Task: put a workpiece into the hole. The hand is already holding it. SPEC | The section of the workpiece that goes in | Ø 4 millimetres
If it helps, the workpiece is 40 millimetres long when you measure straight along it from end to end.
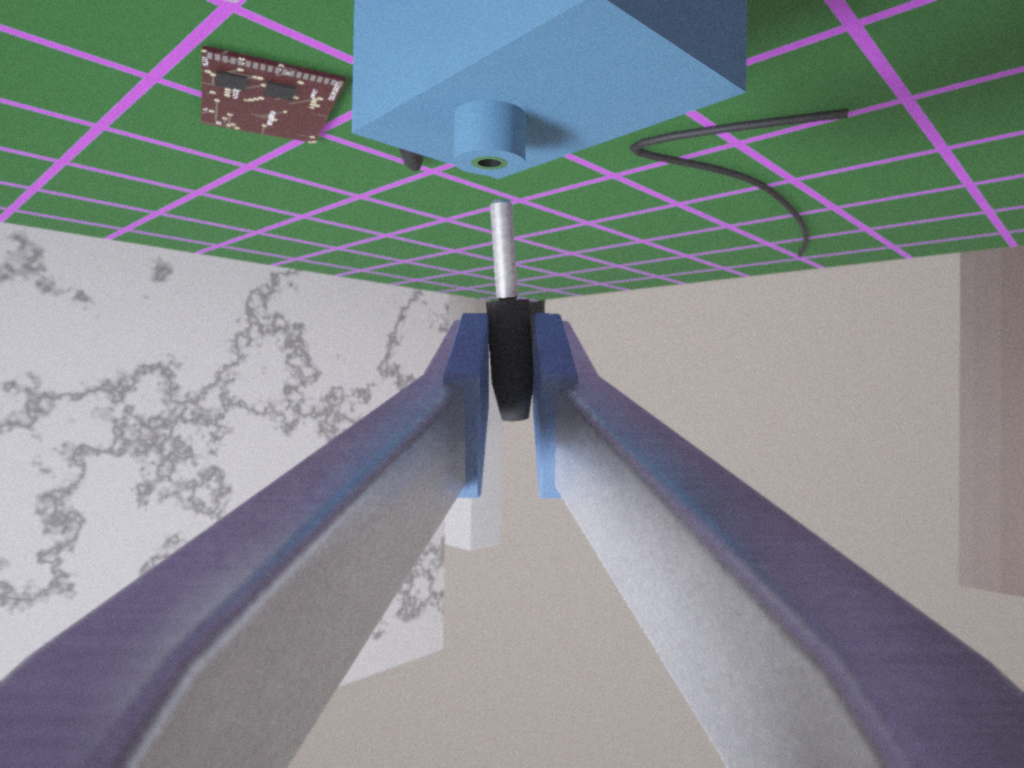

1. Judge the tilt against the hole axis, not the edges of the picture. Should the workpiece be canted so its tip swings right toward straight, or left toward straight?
Right

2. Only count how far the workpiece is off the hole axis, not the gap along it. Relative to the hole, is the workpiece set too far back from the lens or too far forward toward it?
Too far forward toward the lens, 1.1 mm.

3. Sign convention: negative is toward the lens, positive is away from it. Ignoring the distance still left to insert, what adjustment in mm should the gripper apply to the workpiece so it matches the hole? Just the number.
1.1

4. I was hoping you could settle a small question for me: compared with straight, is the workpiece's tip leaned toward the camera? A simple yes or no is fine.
Yes

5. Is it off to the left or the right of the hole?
right

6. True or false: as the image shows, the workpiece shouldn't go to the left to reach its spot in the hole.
False
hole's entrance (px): (489, 163)
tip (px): (500, 200)
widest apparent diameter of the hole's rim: 24 px
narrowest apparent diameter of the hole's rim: 8 px
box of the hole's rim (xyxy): [477, 158, 501, 167]
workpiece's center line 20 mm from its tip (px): (508, 311)
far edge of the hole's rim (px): (489, 167)
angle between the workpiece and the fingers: 78.2°
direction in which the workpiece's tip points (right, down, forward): [-0.07, -0.99, -0.14]
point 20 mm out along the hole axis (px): (487, 271)
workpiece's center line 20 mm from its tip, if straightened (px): (499, 310)
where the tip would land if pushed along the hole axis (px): (501, 161)
